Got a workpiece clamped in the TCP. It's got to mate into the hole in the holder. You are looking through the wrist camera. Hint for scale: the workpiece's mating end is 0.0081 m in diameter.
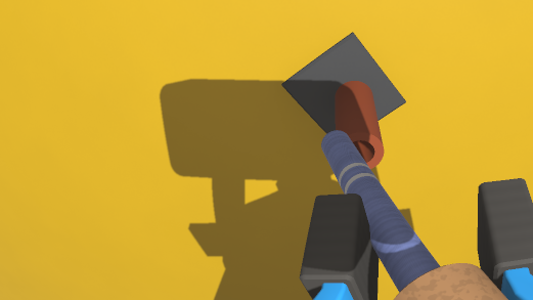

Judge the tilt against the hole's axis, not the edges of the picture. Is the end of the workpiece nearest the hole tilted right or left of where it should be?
left

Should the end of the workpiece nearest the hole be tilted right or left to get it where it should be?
right

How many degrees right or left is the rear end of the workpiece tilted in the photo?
14° right.

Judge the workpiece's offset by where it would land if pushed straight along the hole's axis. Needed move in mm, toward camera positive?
-6.1 mm

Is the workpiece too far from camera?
No

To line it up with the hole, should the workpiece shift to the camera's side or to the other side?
the other side

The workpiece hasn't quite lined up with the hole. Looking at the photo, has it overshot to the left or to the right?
It has overshot to the left.

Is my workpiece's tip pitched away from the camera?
Yes.

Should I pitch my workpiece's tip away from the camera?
No.
